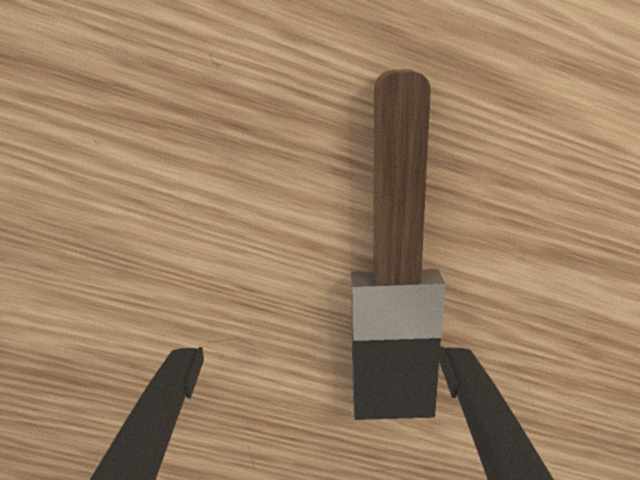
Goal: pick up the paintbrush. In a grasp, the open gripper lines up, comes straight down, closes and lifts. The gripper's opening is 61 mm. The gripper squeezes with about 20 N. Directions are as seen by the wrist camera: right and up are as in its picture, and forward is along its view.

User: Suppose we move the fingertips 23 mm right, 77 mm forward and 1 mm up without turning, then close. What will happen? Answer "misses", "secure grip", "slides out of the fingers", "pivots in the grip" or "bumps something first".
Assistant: secure grip

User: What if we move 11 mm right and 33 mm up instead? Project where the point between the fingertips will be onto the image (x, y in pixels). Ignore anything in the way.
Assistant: (362, 224)

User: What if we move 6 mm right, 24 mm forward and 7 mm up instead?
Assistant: (340, 312)
